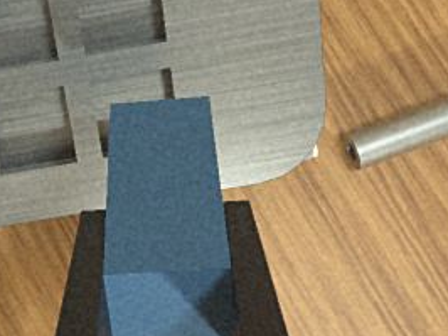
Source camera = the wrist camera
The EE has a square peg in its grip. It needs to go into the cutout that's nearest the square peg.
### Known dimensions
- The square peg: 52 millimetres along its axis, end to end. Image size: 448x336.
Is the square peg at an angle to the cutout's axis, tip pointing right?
yes

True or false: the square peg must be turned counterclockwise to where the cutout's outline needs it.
True

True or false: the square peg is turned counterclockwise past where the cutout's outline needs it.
False

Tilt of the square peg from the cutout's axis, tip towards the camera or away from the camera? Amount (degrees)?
towards, 15.2 degrees

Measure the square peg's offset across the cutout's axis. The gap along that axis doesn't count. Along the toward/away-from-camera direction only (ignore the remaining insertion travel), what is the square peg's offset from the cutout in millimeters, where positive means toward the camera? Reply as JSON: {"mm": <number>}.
{"mm": 4}

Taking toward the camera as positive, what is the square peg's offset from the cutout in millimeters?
4 mm

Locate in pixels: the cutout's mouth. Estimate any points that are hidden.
(136, 113)

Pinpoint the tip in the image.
(162, 140)

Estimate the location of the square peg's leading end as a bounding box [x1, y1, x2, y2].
[110, 96, 212, 181]

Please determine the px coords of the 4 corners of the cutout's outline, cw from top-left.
(89, 81), (170, 67), (181, 144), (102, 158)

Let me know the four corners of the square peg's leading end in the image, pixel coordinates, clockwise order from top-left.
(110, 103), (209, 96), (212, 174), (119, 181)

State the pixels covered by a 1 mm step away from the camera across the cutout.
3.6

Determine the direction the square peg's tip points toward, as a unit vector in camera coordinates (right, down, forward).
[0.04, -0.63, 0.77]

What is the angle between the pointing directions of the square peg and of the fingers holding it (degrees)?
9.8 degrees

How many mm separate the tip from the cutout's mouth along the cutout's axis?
38 mm

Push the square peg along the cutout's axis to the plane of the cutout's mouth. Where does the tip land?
(146, 95)

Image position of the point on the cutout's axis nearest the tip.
(150, 161)
